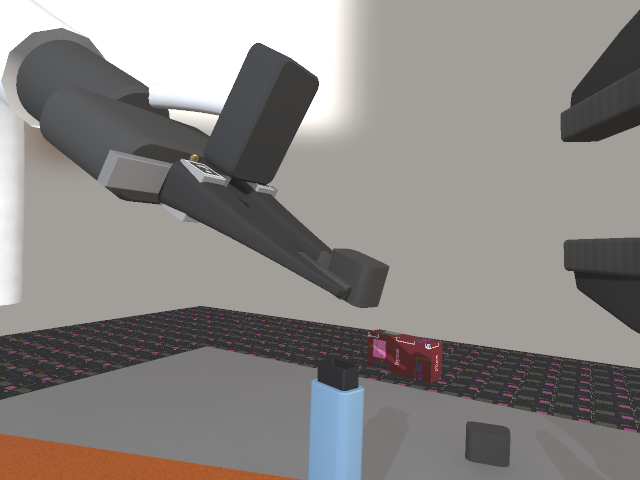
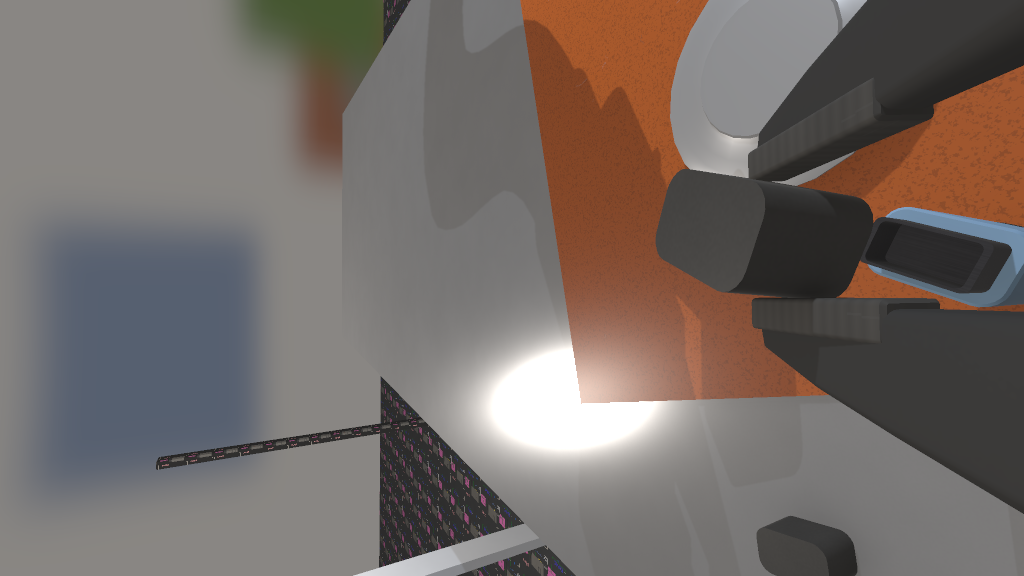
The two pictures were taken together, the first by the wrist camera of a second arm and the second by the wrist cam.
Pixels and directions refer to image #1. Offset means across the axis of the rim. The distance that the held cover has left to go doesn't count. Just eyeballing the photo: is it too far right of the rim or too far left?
It's too far right.
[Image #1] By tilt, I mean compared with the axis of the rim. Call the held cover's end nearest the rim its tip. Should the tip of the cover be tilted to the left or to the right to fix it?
The tip should be tilted to the right.
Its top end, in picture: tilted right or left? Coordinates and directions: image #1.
right
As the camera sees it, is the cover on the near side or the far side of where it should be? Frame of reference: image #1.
the near side
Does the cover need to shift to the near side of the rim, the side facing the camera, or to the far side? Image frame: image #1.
far
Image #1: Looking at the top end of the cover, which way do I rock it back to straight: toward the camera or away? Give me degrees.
Away from the camera, 11°
